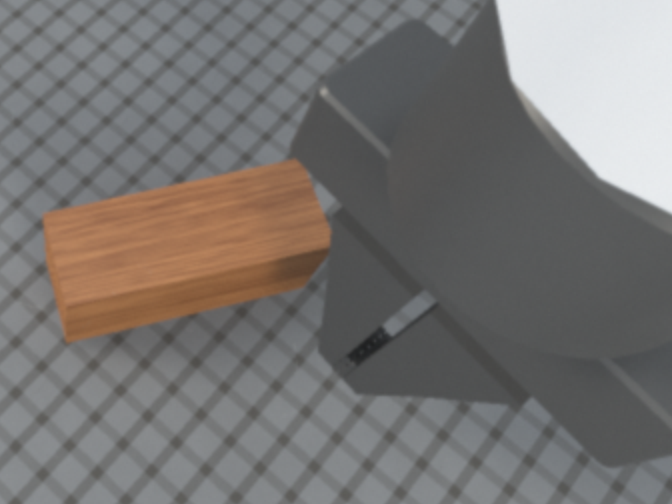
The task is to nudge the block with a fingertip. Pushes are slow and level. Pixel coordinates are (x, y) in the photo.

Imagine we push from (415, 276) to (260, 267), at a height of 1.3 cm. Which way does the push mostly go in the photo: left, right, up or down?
left

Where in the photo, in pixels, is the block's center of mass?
(180, 252)

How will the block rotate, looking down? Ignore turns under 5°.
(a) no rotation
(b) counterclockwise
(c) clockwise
a
